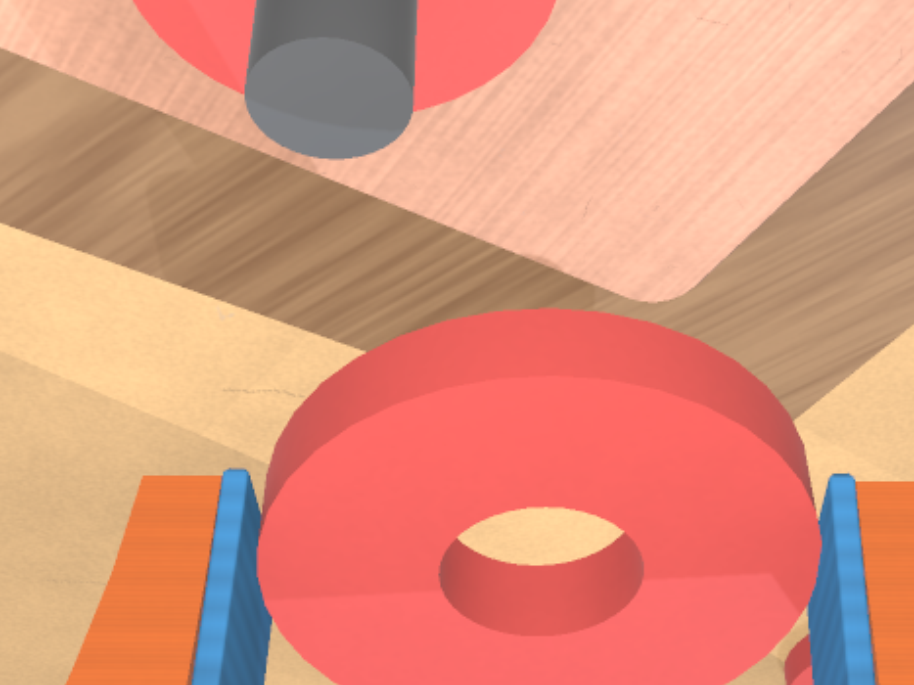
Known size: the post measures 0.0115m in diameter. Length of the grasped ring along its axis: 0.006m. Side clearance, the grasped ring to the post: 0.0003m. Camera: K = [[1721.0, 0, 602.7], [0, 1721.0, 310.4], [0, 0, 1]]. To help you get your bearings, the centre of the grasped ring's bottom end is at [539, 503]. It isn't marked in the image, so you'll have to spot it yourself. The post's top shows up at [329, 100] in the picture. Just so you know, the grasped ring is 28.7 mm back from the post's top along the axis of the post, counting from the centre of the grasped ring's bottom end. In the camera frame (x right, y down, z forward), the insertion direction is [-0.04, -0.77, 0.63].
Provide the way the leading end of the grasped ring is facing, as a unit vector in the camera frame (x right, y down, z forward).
[-0.05, -0.68, 0.73]
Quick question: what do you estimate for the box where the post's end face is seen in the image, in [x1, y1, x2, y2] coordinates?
[244, 37, 413, 158]
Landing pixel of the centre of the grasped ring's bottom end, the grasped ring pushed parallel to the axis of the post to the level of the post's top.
[531, 166]
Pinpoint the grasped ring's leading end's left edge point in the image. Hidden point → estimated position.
[266, 497]
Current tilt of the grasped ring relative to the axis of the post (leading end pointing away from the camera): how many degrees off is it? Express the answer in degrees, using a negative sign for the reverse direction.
+8
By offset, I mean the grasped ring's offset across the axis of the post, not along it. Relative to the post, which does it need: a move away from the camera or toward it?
toward
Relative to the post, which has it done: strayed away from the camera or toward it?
away
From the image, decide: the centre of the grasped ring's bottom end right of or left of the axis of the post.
Right
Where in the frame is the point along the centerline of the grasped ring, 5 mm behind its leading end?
[541, 567]
